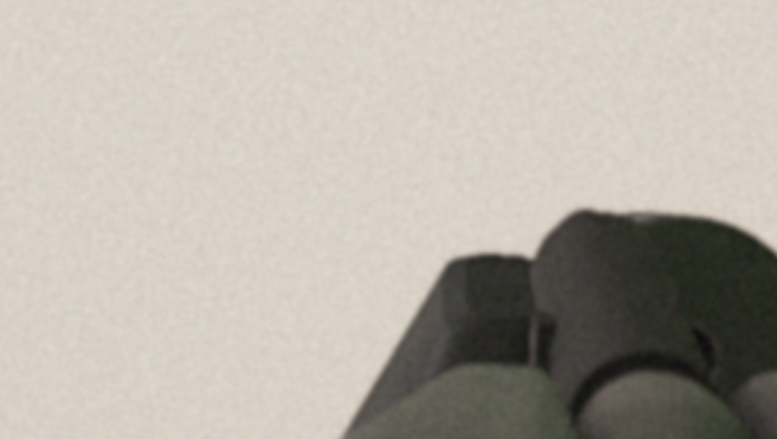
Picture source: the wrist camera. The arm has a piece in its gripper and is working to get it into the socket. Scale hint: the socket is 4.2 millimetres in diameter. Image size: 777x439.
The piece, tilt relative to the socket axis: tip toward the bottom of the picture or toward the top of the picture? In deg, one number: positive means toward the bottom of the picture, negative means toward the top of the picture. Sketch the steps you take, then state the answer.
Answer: Tip at [585, 236]
30 mm back along its center line: [645, 429]
If it were straight, that would be at [639, 248]
The difference has a component of 182.8 px toward the bottom of the picture
At about 20.18 px/mm, that's 182.8 / 20.18 = 9.1 mm
Its tail end leans asin(9.1 / 30) = 18° that way, so its tip points toward the top of the picture
So: -18

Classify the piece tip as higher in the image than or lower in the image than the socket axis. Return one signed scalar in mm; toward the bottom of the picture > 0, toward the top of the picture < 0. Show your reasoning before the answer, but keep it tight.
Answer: Tip at [585, 236], socket at [684, 357]
Gap along the axis ≈ 3.1 mm
Pushed straight in, it lands at [581, 235]
Its miss has a component of 122.3 px toward the top of the picture
Scale that way ≈ 15.64 px/mm
Offset = 122.3 / 15.64 = 7.8 mm
So: -7.8

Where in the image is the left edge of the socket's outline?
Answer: [652, 357]

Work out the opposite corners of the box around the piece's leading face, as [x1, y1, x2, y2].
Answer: [554, 206, 616, 265]

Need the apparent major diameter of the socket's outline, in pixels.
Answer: 66 px

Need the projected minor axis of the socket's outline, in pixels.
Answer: 64 px

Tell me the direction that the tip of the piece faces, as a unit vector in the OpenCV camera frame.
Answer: [0.00, -0.17, 0.99]

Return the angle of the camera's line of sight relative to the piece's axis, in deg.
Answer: 20 degrees
